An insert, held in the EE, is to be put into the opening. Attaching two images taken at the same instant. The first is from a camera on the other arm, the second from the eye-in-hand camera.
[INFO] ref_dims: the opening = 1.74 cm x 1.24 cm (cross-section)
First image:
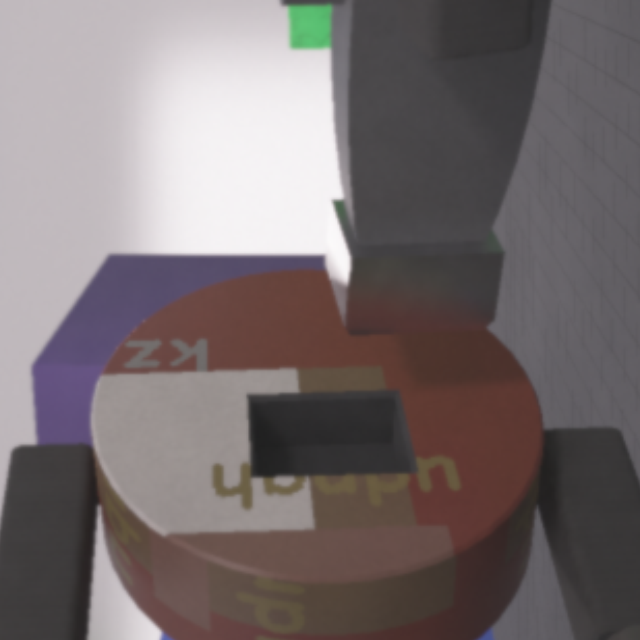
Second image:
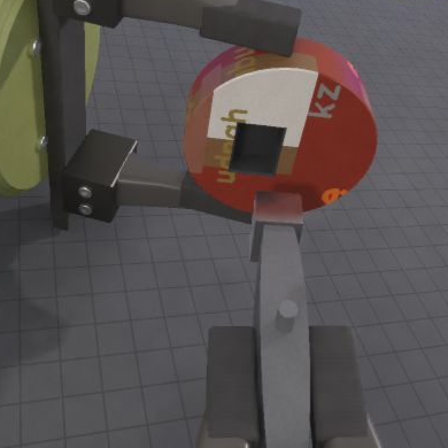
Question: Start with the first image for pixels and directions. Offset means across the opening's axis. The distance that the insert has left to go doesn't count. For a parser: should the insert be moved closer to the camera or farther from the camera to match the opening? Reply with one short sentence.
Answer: It should be moved closer to the camera.
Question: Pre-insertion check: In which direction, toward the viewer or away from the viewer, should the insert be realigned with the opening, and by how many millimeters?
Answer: Toward the viewer, 7.7 mm
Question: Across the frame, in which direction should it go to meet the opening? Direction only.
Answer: left
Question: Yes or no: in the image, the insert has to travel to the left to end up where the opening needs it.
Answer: Yes
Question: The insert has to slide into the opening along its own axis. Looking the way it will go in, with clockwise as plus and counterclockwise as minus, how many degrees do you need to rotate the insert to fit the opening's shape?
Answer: +4°
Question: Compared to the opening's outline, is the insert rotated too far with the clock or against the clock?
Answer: against
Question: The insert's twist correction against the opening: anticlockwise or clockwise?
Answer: The twist correction is clockwise.
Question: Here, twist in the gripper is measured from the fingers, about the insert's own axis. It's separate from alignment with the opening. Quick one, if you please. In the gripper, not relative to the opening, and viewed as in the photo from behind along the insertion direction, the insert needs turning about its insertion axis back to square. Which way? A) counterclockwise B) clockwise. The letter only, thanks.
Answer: A
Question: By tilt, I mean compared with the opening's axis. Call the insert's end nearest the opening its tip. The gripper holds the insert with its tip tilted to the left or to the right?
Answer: The tip is tilted to the left.
